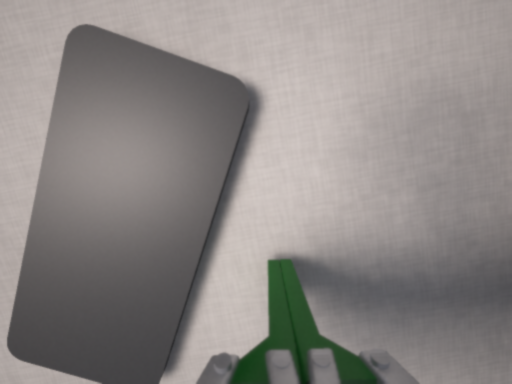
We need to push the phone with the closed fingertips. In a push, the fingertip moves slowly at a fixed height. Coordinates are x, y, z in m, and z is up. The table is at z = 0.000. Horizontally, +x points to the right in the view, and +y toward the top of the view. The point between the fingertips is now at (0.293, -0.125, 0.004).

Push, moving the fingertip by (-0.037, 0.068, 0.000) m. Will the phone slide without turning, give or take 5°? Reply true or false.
false
